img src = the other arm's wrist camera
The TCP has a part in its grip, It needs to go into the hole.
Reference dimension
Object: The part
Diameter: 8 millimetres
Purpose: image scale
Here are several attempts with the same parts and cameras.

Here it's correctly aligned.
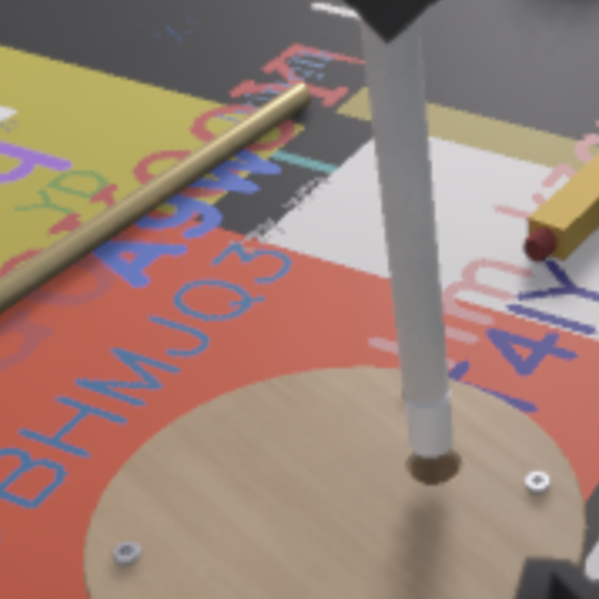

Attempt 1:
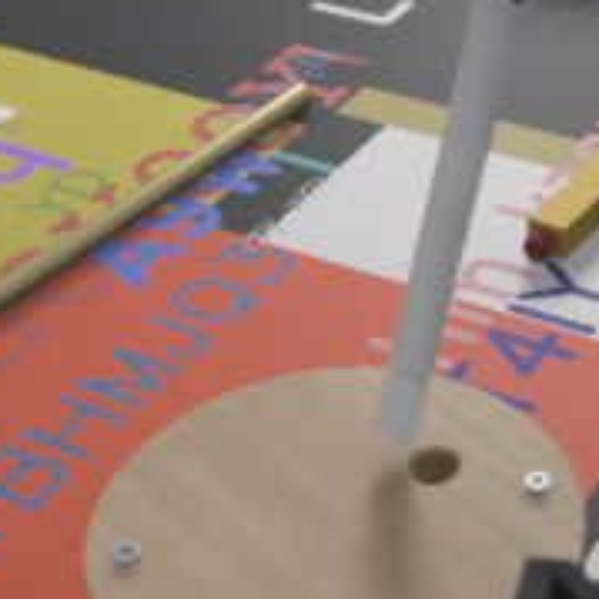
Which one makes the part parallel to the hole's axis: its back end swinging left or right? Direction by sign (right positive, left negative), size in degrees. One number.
-19
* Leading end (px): [393, 436]
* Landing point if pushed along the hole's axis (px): [395, 452]

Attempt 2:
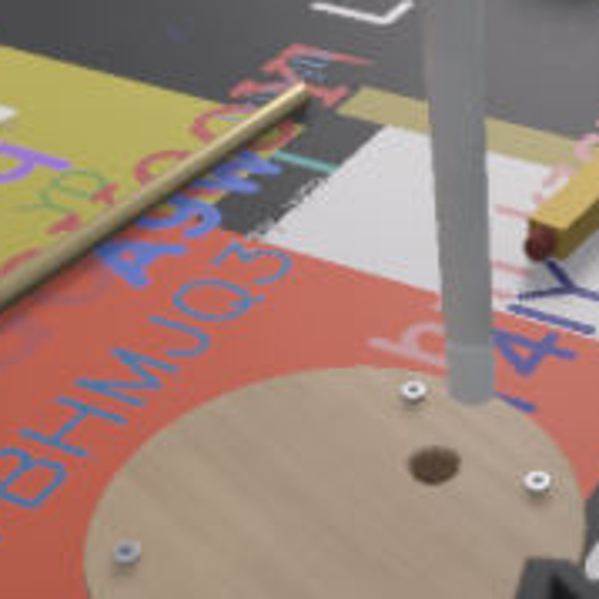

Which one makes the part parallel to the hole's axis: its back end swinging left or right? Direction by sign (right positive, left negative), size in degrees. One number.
-1
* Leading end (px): [472, 395]
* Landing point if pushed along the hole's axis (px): [477, 483]

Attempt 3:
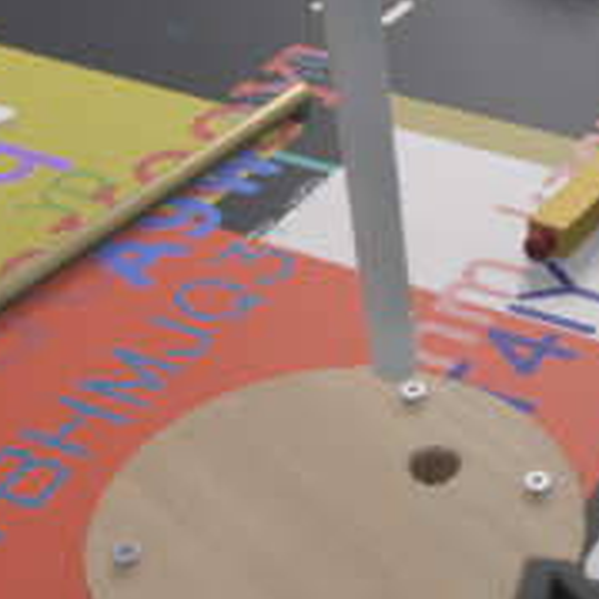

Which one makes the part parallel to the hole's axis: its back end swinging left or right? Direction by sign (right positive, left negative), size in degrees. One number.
0
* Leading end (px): [395, 371]
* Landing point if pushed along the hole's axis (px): [405, 456]

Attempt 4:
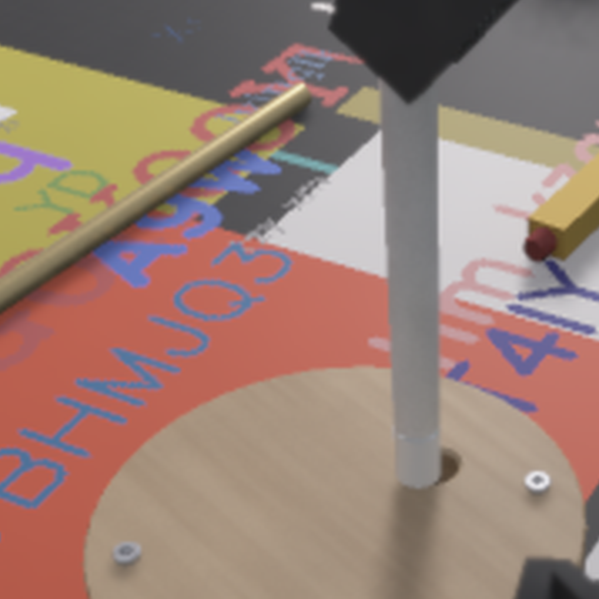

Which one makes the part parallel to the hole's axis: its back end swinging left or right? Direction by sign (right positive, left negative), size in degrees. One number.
-4
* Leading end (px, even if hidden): [417, 475]
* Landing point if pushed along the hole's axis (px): [418, 477]

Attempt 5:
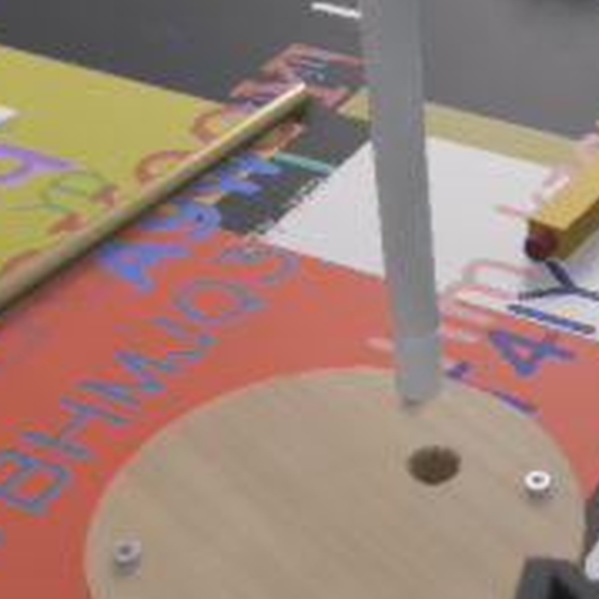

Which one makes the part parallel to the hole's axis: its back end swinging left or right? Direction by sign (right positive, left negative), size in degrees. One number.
-1
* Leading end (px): [419, 391]
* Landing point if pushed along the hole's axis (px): [427, 470]
